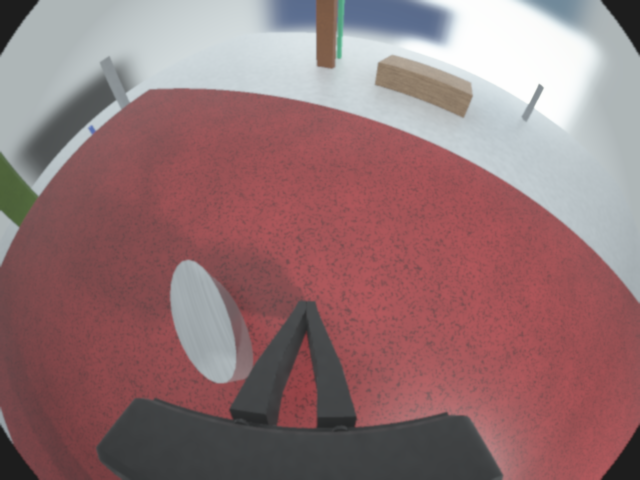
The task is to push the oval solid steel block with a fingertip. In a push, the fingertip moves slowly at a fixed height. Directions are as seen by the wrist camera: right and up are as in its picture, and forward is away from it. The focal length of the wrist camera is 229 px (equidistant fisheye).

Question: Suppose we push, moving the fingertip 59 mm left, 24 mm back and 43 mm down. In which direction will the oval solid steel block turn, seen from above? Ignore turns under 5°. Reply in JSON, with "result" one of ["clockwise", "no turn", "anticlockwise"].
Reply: {"result": "clockwise"}

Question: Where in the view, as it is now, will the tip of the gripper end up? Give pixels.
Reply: (229, 369)

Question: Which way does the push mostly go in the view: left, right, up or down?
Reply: left

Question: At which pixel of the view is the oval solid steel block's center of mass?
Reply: (210, 322)

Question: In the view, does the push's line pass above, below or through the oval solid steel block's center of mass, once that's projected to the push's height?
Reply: Below it

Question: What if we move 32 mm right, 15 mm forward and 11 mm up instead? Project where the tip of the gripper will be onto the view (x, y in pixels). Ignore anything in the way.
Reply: (347, 294)

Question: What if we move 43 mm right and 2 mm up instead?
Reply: (362, 308)
